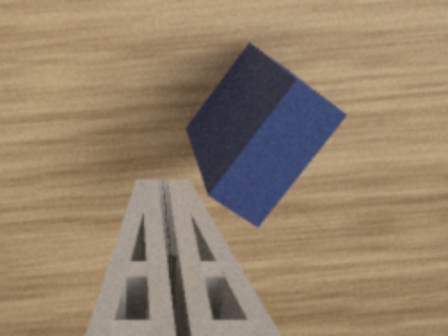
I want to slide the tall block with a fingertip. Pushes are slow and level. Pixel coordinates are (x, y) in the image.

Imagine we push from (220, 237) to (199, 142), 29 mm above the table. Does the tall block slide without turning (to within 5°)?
No.
